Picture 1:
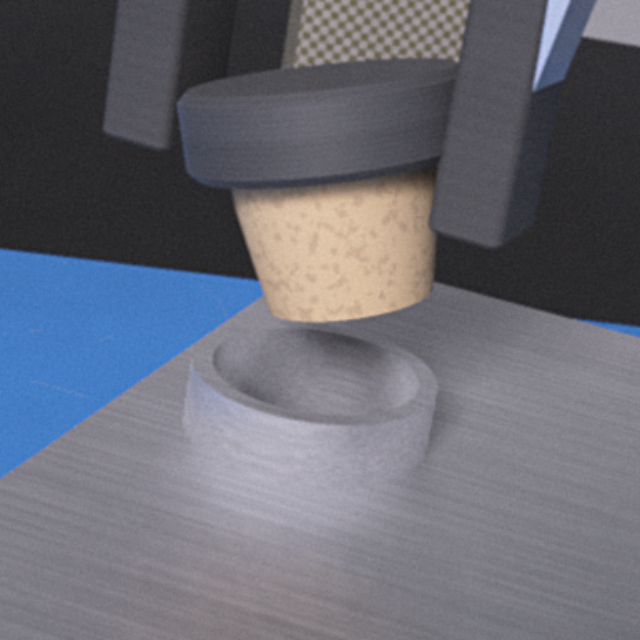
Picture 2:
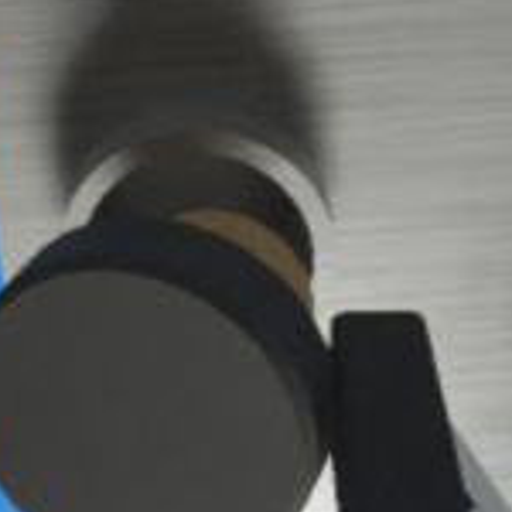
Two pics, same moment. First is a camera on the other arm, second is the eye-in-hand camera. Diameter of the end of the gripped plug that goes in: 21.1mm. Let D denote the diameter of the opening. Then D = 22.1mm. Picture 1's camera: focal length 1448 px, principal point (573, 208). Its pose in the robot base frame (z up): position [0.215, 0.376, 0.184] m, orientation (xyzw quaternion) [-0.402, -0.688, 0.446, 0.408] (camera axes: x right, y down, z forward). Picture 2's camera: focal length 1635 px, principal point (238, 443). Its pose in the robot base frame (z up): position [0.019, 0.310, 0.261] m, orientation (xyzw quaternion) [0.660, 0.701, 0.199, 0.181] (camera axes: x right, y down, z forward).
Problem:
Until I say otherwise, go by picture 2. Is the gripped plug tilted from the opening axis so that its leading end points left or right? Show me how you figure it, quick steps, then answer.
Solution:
Leading end at (221, 299)
20 mm back along its center line: (146, 409)
If it were straight, that would be at (221, 411)
The difference has a component of 75.2 px left
At about 12.61 px/mm, that's 75.2 / 12.61 = 6.0 mm
Its back end leans asin(6.0 / 20) = 17° that way, so its leading end points right
=> Right
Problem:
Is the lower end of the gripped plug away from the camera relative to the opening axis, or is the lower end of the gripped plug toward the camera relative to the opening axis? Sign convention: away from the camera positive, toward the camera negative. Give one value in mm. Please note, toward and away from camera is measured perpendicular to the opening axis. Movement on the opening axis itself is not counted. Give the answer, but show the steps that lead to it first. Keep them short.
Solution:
Picture 2: leading end at (221, 299), opening at (197, 263)
Picture 1: leading end at (351, 297), opening at (317, 369)
Let g be the gap along the axis, d the offset away from picture 2's camera, and s the offset to the right in picture 2
s ≈ 2.3 mm
In picture 2 it looks 3.2 mm out along the axis: 0.42 g + 0.91 d - 0.02 s = 3.2
In picture 1 it looks 8.0 mm out along the axis: 0.92 g - 0.37 d - 0.16 s = 8.0
Solving: g = 8.9 mm, d = -0.5 mm
=> -0.5
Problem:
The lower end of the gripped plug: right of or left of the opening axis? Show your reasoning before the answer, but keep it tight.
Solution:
Leading end at (221, 299), opening at (197, 263)
Gap along the axis ≈ 8.9 mm
Pushed straight in, it lands at (221, 258)
Its miss has a component of 24.0 px right
Scale that way ≈ 10.61 px/mm
Offset = 24.0 / 10.61 = 2.3 mm
=> Right
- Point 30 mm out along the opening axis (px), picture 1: (362, 101)
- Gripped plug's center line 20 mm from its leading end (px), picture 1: (327, 110)
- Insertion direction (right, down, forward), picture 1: [-0.20, 0.94, 0.27]
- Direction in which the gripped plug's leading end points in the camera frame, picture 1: [0.09, 0.98, 0.20]
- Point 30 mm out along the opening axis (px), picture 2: (192, 424)
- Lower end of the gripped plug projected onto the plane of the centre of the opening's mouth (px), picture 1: (338, 374)
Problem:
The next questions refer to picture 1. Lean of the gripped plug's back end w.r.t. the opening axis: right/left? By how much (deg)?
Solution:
Left, 16 degrees
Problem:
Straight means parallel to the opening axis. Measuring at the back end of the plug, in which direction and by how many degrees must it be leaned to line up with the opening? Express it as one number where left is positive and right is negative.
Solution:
-16°
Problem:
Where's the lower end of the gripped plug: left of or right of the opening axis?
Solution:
Right
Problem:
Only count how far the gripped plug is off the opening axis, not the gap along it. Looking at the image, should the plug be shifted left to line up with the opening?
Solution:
Yes
